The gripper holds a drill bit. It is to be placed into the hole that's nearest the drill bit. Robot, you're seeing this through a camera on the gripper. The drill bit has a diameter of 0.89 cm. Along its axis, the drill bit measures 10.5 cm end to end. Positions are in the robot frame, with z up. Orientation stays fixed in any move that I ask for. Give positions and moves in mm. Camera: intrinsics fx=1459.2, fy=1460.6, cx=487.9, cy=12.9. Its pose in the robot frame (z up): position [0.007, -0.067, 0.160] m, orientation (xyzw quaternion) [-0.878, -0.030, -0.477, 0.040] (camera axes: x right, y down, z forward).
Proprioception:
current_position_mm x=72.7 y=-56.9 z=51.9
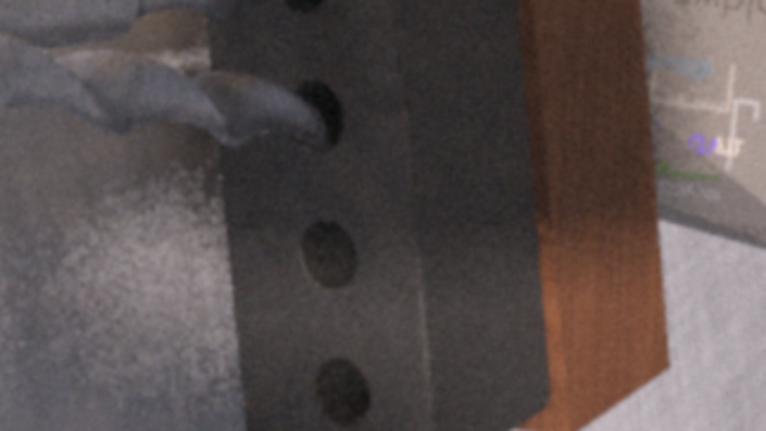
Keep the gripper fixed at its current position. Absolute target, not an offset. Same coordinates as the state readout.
x=72.7 y=-56.9 z=51.9
